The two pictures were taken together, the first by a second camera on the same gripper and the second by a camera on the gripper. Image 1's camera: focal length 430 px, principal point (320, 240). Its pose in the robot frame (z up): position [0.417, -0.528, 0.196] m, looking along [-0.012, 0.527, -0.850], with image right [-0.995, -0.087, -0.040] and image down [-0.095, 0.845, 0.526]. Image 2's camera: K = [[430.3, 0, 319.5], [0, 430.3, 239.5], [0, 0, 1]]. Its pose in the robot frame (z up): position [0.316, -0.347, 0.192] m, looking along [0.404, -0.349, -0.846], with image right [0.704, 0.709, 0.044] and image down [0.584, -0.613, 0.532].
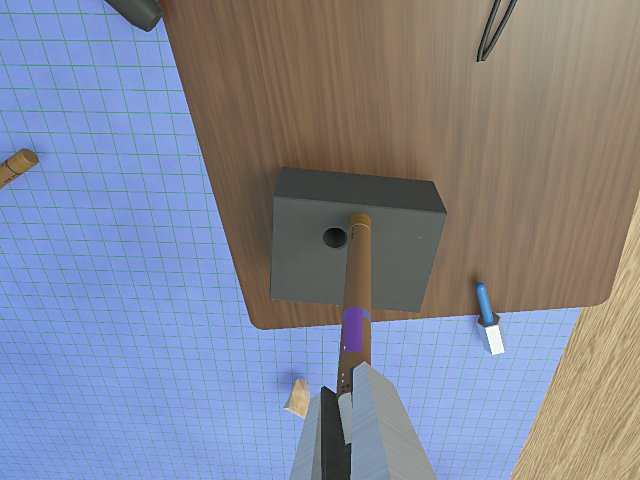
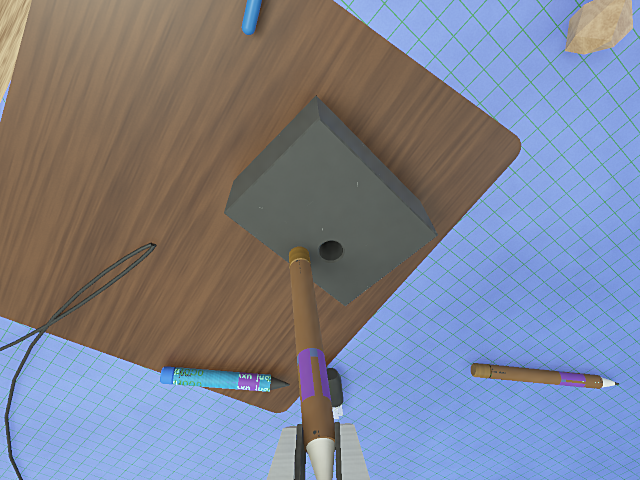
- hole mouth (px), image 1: (334, 238)
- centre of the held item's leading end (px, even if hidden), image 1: (360, 220)
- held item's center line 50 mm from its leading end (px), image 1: (357, 289)
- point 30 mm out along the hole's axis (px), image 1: (334, 275)
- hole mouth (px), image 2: (331, 251)
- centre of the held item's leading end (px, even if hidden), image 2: (298, 253)
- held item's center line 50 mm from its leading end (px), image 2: (307, 327)
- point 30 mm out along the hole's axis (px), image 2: (335, 290)
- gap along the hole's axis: 0.4 mm
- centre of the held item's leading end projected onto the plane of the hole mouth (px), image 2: (298, 253)
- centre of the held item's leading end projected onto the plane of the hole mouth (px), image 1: (360, 220)
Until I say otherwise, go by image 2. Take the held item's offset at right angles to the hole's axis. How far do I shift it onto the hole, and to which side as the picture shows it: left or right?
15.6 mm to the right
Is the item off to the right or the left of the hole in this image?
The left
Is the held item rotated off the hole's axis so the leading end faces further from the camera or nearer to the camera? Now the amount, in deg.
nearer, 1 degree
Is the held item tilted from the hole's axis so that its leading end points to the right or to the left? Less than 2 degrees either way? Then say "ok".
left
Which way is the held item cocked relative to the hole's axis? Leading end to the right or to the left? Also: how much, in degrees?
left, 4 degrees
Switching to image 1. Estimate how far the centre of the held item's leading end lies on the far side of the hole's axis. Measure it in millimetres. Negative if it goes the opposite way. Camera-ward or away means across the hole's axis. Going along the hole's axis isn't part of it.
-9.8
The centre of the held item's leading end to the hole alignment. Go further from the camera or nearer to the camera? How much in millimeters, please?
further, 9.8 mm
